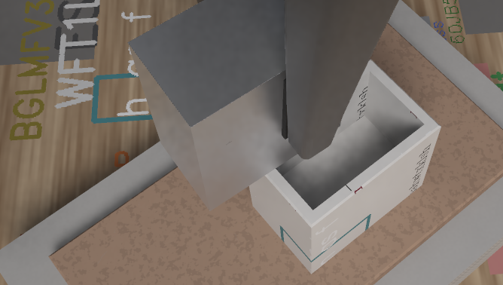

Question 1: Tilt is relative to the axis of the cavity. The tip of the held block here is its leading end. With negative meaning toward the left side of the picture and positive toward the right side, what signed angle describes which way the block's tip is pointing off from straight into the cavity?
-3°
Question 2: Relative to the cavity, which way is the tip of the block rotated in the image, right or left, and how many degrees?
Left, 3 degrees
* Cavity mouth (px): [342, 137]
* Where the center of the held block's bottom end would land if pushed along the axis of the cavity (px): [256, 162]
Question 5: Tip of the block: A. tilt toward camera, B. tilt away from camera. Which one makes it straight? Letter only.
A
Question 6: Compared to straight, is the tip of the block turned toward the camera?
No
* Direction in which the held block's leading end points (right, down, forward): [-0.06, 0.40, 0.92]
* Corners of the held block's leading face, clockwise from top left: [161, 143], [289, 64], [340, 126], [209, 211]
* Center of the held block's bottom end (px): [251, 134]
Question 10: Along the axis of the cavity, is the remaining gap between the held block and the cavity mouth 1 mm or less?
No
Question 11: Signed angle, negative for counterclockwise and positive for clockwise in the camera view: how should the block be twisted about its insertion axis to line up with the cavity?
-3°
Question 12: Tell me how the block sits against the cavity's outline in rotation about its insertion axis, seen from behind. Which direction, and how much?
Clockwise, 3 degrees
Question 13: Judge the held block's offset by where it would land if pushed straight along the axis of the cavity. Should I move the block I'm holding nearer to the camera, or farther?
I should move it farther.
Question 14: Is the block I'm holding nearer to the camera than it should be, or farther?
It's nearer than it should be.
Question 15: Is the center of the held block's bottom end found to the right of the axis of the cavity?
No
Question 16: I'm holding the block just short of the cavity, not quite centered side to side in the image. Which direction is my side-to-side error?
Leftward.
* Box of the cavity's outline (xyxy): [259, 71, 424, 210]
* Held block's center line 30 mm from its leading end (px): [247, 47]
